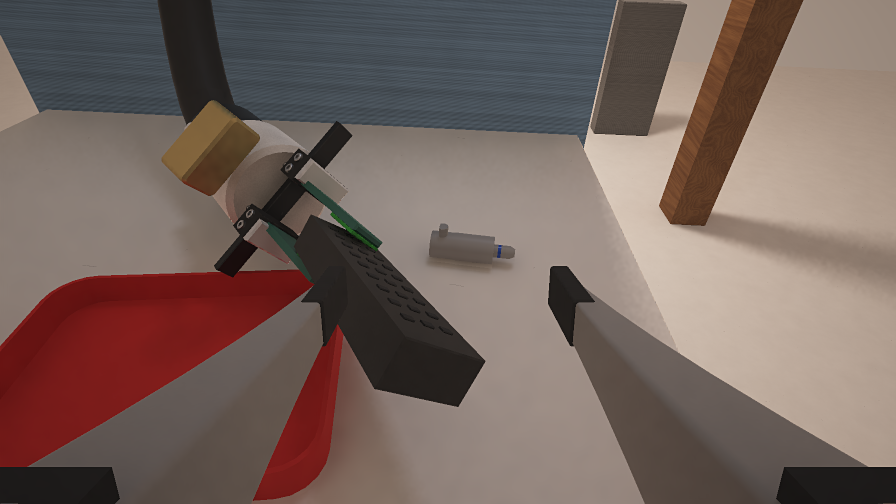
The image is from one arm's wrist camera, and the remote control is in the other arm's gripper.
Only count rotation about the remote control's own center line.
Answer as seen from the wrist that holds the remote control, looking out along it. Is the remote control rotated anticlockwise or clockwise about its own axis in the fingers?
Clockwise
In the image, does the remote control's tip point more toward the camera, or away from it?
Toward
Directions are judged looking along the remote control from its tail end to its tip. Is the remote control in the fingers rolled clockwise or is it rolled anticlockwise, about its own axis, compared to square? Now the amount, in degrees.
Clockwise, 13 degrees
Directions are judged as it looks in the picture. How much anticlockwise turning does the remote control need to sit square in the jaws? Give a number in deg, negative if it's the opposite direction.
-13
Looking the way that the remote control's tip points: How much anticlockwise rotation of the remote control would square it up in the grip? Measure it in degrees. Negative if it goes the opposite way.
13
